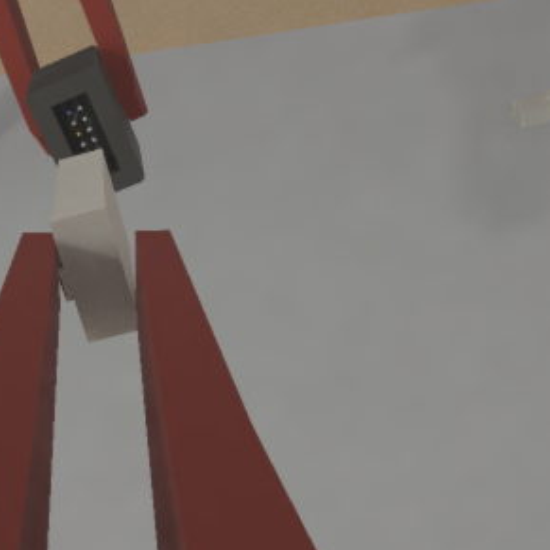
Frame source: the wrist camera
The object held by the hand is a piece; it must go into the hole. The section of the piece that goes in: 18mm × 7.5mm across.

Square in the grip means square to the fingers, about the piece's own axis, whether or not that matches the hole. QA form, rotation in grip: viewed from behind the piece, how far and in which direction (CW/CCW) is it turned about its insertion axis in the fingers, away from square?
15° CCW
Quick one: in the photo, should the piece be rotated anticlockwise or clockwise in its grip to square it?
It should be rotated clockwise in its grip.
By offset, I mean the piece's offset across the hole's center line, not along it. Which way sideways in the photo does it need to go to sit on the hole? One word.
left
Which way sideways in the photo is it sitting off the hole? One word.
right
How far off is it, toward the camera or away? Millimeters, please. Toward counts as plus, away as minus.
+1 mm
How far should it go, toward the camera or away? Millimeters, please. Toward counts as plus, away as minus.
-1 mm
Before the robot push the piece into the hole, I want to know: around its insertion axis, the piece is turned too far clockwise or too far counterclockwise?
Too far clockwise
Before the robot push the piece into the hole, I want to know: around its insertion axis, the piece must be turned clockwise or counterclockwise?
Counterclockwise
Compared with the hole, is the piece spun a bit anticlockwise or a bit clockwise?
clockwise
